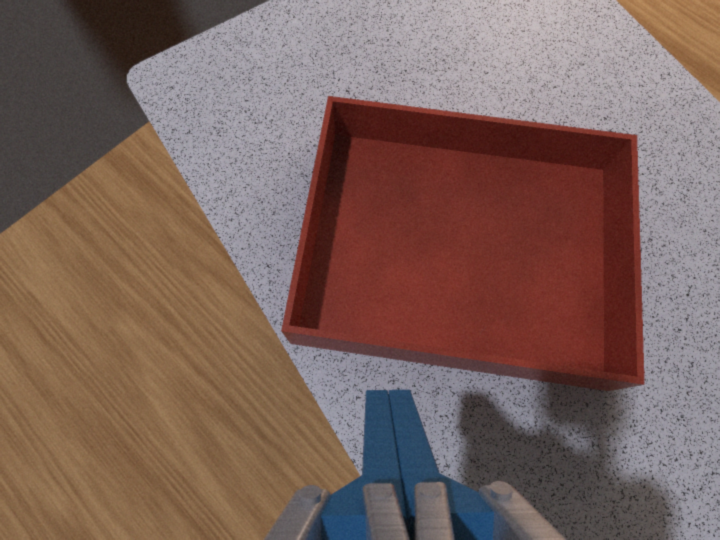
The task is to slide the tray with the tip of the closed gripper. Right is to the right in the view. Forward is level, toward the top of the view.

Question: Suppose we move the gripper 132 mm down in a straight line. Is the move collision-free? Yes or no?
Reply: Yes
